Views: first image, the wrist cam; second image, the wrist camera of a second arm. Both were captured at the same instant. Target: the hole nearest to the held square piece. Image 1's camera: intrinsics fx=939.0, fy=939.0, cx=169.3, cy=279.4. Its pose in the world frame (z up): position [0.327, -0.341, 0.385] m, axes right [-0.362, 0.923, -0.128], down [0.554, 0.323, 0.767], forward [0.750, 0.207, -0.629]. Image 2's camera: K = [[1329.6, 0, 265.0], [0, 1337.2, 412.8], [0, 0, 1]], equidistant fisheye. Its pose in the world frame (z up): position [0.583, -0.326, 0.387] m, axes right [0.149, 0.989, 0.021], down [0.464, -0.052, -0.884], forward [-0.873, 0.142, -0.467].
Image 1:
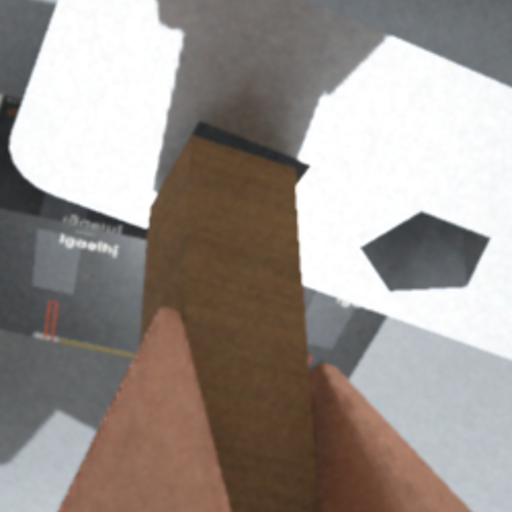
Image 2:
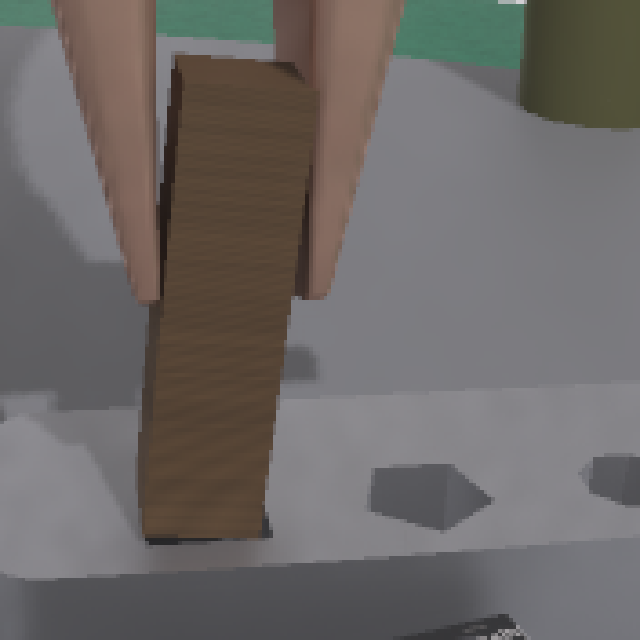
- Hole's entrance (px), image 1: (231, 182)
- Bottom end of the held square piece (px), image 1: (220, 188)
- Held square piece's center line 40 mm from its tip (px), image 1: (219, 428)
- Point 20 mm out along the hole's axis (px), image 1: (218, 286)
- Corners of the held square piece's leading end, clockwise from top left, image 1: (190, 134), (295, 168), (246, 236), (148, 207)
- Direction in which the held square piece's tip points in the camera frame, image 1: [0.04, -0.79, 0.61]
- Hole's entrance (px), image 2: (203, 508)
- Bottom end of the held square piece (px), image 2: (195, 506)
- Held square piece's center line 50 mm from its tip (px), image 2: (232, 169)
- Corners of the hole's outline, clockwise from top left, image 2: (138, 480), (255, 473), (273, 538), (147, 546)
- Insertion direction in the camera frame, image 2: [-0.02, 0.88, 0.47]
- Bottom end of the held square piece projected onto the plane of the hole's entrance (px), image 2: (195, 512)
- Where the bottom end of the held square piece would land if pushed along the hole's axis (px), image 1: (220, 183)

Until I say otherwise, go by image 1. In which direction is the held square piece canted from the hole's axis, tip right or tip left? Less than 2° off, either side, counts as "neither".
Left

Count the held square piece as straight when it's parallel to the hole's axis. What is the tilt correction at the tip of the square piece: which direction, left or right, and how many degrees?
Right, 5°

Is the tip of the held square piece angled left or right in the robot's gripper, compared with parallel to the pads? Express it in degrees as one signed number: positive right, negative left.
-6

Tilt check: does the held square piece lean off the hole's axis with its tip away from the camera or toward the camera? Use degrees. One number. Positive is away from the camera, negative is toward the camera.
-1

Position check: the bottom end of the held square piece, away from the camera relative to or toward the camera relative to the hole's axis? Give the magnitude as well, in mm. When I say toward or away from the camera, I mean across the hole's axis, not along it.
Away, 0.5 mm
